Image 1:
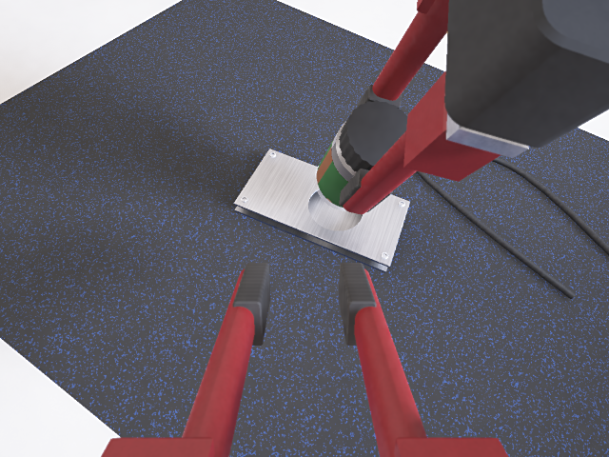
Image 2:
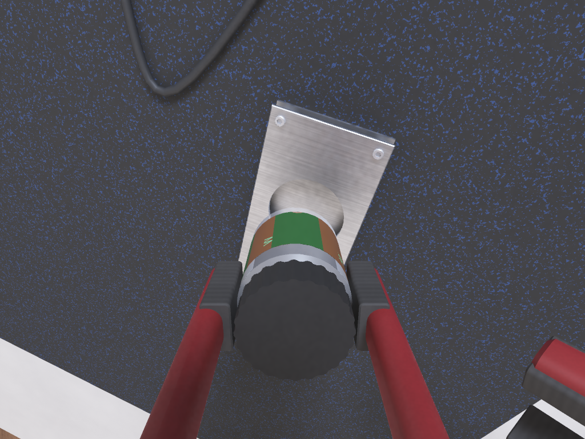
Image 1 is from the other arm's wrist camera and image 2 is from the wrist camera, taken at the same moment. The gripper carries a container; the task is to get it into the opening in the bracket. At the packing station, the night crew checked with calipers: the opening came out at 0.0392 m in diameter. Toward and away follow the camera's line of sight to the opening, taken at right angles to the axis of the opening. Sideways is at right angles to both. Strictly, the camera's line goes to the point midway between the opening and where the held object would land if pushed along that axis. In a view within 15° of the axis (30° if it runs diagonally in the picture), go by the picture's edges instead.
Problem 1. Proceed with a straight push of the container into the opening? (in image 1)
Not yet. Swing the container's back end 11° left and 13° away from the camera, pivoting on its leading end. Shift the container 1.6 mm away from the camera. Then slide it straight in.

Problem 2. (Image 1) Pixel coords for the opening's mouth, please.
(335, 207)

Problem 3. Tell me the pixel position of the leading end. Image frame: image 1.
(342, 183)

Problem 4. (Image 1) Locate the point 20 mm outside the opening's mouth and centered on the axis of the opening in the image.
(340, 190)

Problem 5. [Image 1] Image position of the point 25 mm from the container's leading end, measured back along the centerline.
(356, 166)

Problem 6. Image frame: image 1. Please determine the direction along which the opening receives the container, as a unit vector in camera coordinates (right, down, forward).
[-0.09, 0.51, 0.85]

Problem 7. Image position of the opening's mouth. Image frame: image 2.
(305, 215)

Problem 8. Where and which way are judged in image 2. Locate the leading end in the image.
(294, 246)

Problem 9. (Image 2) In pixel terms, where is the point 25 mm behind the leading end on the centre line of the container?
(294, 273)

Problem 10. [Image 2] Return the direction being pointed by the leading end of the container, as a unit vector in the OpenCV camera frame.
[0.00, -0.36, 0.93]

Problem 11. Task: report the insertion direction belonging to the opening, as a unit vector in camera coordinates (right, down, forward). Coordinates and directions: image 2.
[0.24, -0.49, 0.84]

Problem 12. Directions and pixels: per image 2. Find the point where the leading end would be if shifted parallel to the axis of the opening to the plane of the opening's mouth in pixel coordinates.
(308, 215)

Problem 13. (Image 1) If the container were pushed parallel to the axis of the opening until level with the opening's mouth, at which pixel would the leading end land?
(335, 209)

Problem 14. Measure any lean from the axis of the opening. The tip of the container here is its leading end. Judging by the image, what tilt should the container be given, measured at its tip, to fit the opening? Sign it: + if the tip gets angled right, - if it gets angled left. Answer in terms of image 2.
10°

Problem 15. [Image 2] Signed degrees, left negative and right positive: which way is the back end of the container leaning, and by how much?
+10°

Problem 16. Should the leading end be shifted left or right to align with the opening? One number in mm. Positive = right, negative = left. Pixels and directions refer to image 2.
-1.6

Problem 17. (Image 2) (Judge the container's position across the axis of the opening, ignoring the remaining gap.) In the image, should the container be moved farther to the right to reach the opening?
No
